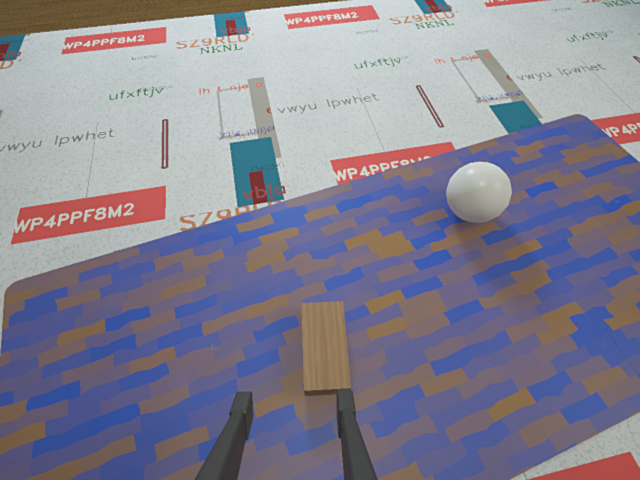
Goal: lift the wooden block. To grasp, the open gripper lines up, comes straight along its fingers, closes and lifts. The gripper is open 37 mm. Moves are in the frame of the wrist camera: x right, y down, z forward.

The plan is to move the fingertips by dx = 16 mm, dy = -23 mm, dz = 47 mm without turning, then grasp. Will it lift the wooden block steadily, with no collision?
No
